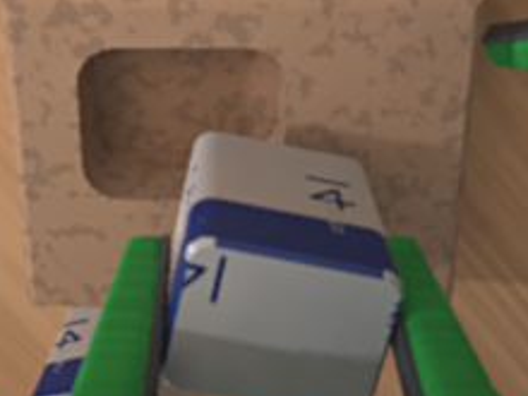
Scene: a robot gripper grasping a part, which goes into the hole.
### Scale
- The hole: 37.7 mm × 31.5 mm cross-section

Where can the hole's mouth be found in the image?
(182, 126)
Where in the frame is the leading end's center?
(268, 203)
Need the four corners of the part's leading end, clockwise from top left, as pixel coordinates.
(202, 130), (361, 162), (331, 273), (176, 243)
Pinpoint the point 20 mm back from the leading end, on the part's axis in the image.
(275, 282)
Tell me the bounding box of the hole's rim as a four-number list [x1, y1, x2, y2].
[74, 47, 287, 199]
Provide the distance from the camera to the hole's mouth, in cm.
13.4 cm
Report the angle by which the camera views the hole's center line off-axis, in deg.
33
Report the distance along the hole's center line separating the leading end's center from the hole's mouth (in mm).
8
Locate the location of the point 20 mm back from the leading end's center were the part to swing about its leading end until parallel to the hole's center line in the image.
(275, 292)
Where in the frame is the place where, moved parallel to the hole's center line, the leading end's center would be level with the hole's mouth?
(265, 176)
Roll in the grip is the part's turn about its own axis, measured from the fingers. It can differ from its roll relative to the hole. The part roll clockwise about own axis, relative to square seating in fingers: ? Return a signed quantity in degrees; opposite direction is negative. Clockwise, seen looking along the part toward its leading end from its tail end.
12
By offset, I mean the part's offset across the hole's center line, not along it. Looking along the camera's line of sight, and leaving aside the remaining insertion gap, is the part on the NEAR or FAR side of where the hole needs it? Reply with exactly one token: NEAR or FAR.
FAR
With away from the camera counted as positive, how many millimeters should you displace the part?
-10 mm
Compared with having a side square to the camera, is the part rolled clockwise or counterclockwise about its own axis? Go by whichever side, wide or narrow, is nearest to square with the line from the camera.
clockwise
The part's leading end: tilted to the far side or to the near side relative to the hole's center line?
far side
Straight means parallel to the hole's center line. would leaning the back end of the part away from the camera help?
yes
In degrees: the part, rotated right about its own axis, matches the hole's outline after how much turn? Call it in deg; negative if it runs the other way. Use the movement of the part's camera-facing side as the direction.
-12
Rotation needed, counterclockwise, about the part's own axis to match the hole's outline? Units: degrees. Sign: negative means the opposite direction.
12
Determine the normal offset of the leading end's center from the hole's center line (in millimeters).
19
